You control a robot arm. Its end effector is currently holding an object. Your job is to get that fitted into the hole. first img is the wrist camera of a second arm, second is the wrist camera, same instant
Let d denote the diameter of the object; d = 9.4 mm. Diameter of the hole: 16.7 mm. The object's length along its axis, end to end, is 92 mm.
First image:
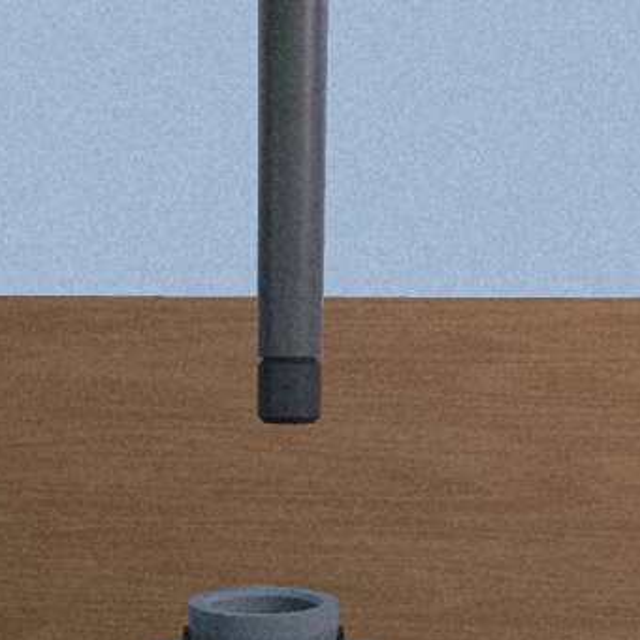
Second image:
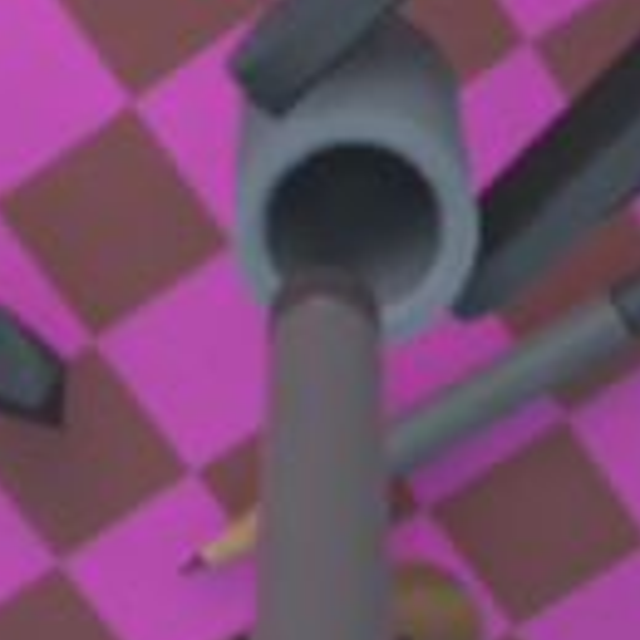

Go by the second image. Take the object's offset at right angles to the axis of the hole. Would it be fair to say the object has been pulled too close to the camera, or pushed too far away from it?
pulled

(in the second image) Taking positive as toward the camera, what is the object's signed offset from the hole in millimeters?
+2.6 mm

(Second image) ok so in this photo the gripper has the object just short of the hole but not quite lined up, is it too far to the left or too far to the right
too far to the left

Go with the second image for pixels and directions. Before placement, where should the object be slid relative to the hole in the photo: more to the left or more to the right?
It should be slid more to the right.
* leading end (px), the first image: (289, 423)
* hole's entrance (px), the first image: (263, 600)
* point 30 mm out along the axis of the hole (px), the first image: (263, 398)
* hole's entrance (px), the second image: (353, 233)
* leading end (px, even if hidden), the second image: (324, 314)
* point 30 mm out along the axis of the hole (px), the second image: (358, 359)
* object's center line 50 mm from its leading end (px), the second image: (323, 590)
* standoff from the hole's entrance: 0.0264 m
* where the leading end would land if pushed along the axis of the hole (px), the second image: (322, 207)
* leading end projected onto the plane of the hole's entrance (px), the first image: (288, 600)
